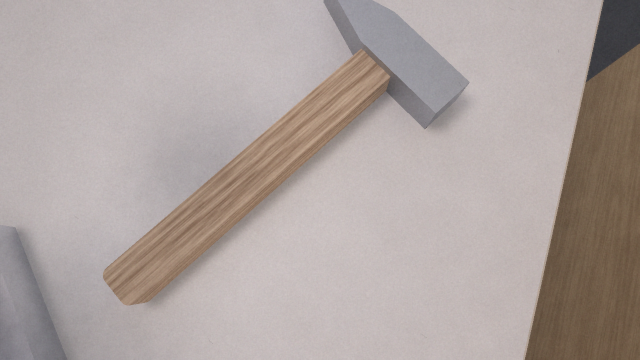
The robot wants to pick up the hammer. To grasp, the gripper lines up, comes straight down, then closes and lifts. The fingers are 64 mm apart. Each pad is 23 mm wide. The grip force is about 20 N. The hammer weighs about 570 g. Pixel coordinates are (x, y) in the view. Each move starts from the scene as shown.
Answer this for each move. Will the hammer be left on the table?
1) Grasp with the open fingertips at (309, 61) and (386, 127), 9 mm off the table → No.
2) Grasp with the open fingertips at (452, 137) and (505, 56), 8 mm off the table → Yes.
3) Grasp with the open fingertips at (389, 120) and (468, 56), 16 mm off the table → No.
